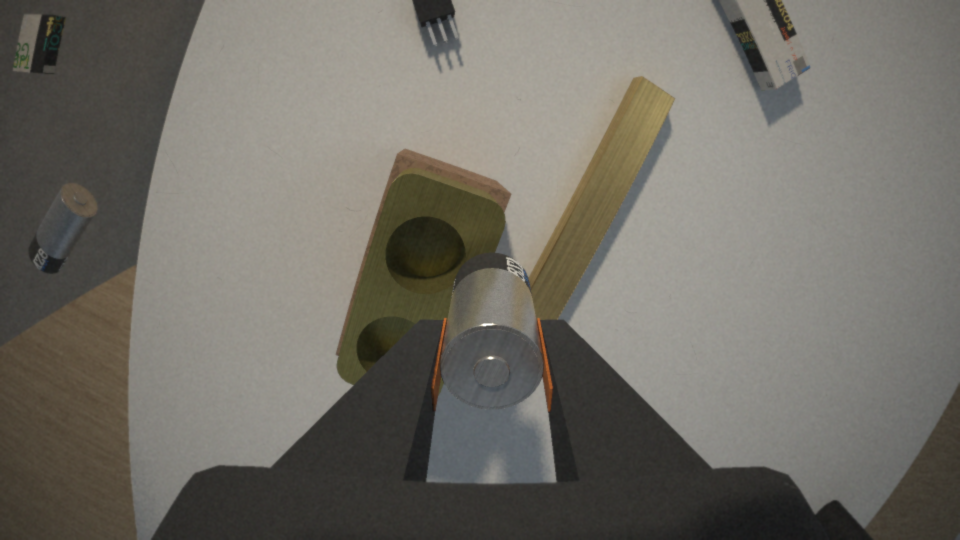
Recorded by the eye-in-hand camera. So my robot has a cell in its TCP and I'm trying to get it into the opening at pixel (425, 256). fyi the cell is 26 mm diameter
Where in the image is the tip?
(491, 287)

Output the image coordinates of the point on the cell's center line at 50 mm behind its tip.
(491, 370)

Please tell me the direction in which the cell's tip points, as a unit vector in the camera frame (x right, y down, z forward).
[0.02, -0.38, 0.93]

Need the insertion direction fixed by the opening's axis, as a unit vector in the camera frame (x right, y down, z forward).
[-0.09, -0.29, 0.95]

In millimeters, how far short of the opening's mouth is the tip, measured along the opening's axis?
4.9 mm

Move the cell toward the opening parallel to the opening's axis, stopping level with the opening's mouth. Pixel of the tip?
(490, 283)

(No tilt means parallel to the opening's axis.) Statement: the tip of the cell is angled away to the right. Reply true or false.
true

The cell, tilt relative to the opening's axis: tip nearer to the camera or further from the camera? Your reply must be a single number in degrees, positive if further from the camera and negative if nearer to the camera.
-3.9

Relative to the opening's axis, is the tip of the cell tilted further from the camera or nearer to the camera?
Nearer

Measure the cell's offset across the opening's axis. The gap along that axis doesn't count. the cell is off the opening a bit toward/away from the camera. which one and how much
away, 13.5 mm
